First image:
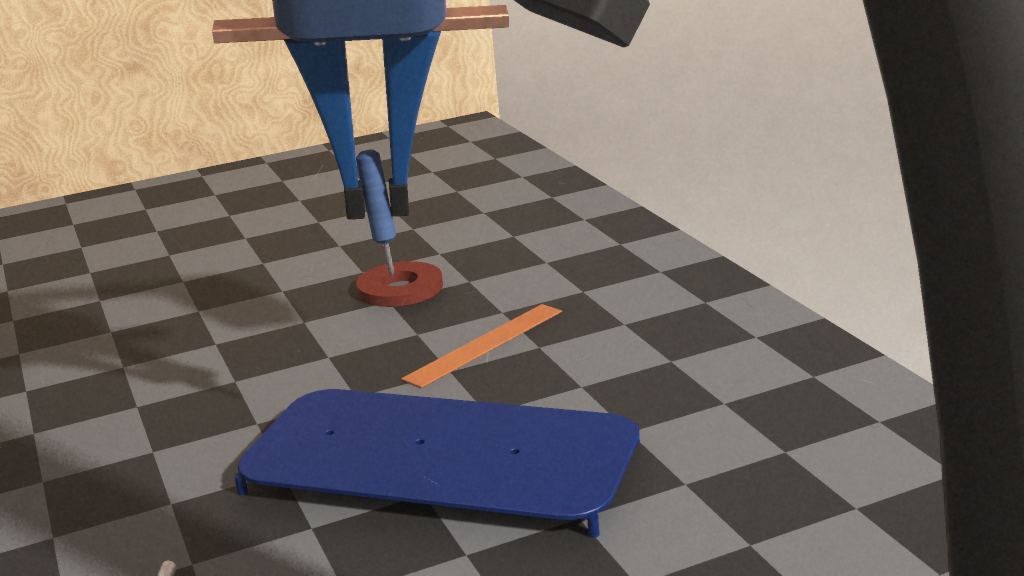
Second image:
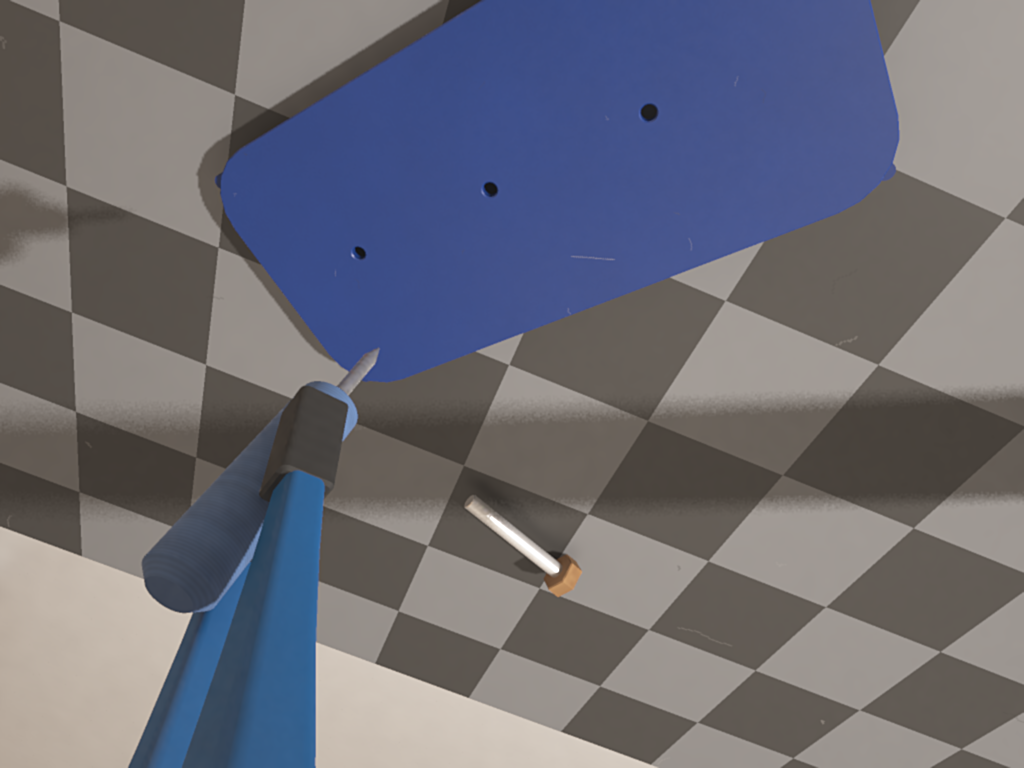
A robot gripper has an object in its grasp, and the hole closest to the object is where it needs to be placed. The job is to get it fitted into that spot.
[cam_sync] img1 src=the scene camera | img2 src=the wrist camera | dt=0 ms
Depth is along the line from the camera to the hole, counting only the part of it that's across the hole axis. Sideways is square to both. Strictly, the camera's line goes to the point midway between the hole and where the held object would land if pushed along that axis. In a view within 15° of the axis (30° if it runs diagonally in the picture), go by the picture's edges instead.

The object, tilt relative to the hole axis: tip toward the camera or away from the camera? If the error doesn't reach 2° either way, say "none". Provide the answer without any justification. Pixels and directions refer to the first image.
toward
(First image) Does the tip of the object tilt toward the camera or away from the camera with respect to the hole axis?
toward
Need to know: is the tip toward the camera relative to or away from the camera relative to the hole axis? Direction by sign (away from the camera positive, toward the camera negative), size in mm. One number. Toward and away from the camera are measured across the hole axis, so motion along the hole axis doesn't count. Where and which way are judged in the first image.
4
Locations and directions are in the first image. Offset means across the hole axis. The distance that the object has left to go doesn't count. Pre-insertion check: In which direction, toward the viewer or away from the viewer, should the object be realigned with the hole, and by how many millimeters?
Toward the viewer, 4 mm
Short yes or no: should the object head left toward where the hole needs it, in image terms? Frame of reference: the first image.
No
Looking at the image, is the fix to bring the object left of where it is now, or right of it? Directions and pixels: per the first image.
The fix is to bring it right.
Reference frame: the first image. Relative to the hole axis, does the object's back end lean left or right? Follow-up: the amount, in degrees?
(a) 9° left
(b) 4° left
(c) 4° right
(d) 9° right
b
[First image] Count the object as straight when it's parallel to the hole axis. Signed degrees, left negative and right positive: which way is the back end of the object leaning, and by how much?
-4°
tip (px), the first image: (392, 277)
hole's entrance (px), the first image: (419, 441)
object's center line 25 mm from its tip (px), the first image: (382, 226)
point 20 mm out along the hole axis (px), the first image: (415, 406)
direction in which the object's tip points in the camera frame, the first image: [0.16, 0.93, 0.32]
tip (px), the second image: (378, 348)
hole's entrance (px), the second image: (489, 189)
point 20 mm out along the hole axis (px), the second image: (475, 216)
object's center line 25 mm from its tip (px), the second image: (312, 426)
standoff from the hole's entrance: 87 mm
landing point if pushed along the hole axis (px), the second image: (474, 189)
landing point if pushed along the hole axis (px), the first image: (413, 438)
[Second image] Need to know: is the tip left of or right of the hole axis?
left
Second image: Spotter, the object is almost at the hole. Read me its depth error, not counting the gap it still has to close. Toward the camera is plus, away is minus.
-2 mm
